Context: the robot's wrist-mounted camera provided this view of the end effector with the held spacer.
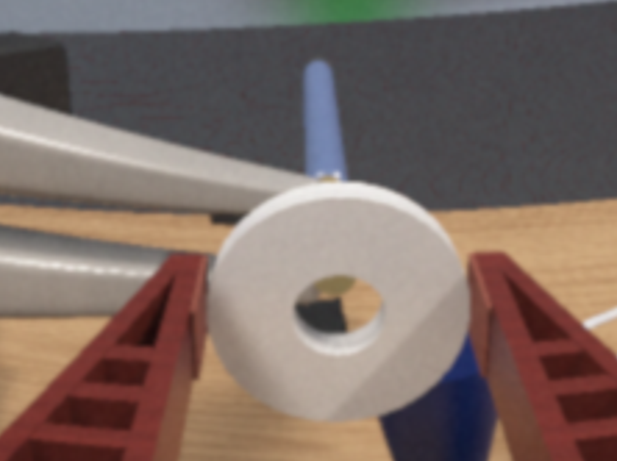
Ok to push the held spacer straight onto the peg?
Yes. It's lined up and straight, so slide it straight on.
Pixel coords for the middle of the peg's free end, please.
[334, 276]
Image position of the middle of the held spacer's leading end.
[337, 297]
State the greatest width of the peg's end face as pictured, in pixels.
44 px
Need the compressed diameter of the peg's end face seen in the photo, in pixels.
38 px
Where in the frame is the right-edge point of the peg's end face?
[356, 274]
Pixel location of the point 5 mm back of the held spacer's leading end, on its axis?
[338, 313]
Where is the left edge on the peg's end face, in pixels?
[312, 278]
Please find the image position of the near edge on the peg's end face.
[332, 257]
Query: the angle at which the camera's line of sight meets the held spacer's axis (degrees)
26°
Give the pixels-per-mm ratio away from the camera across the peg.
6.3
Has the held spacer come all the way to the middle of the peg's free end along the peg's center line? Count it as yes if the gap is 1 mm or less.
no
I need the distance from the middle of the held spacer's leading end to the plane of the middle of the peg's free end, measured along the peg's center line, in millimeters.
10.5 mm
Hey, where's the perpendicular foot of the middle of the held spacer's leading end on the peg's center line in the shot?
[337, 309]
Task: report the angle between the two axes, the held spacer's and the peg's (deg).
0°
